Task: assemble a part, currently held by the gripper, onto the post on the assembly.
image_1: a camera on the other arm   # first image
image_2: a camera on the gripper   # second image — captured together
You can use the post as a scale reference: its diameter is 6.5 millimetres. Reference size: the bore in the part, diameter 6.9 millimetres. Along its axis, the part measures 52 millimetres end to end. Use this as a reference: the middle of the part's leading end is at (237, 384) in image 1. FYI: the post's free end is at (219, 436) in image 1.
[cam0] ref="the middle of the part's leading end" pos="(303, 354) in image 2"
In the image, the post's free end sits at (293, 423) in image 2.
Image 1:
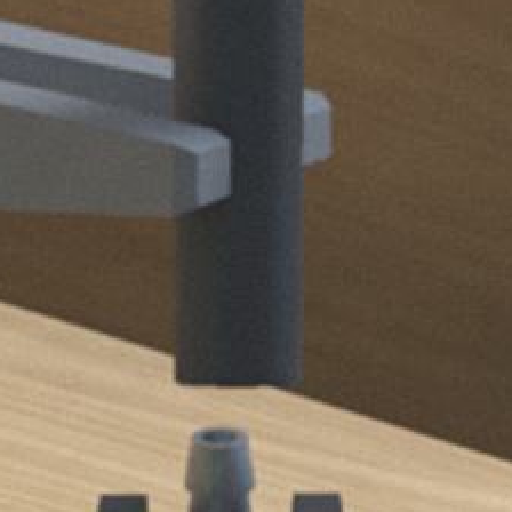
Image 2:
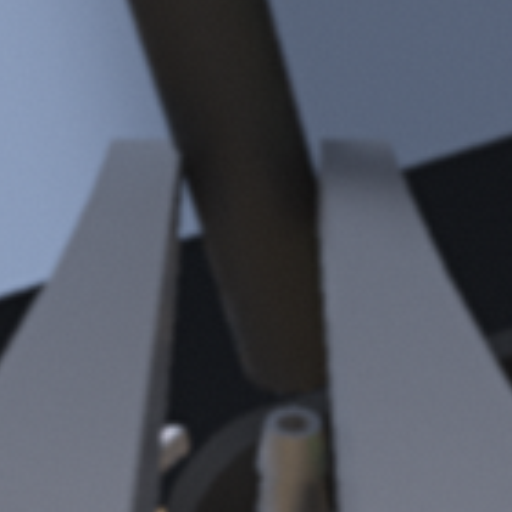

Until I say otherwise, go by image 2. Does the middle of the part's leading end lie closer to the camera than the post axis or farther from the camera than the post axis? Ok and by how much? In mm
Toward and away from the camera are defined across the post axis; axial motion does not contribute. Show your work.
Image 2: leading end at (303, 354), post at (293, 423)
Image 1: leading end at (237, 384), post at (219, 436)
Let g be the gap along the axis, d the offset away from image 2's camera, and s the offset to the right in image 2
s ≈ 0.8 mm
In image 2 it looks 6.1 mm out along the axis: 0.85 g + 0.52 d = 6.1
In image 1 it looks 1.6 mm across the axis (right is positive): 0.82 d - 0.57 s = 1.6
Solving: g = 5.6 mm, d = 2.5 mm
Answer: Farther, 2.5 mm
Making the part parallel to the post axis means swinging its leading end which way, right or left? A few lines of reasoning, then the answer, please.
Leading end at (303, 354)
30 mm back along its center line: (219, 71)
If it were straight, that would be at (307, 38)
The difference has a component of 86.7 px left
At about 12.17 px/mm, that's 86.7 / 12.17 = 7.1 mm
Its rear end leans asin(7.1 / 30) = 14° that way, so its leading end points right
Answer: Left
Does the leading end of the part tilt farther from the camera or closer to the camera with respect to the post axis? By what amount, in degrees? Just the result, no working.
Farther, 9°
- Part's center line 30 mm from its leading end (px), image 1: (238, 22)
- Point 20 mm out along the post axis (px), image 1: (218, 212)
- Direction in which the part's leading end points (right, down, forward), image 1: [0.00, 0.99, 0.14]
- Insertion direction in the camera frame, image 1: [0.01, 0.91, 0.41]
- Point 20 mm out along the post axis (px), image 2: (295, 221)
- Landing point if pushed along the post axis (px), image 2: (302, 408)
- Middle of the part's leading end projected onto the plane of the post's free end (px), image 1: (238, 445)
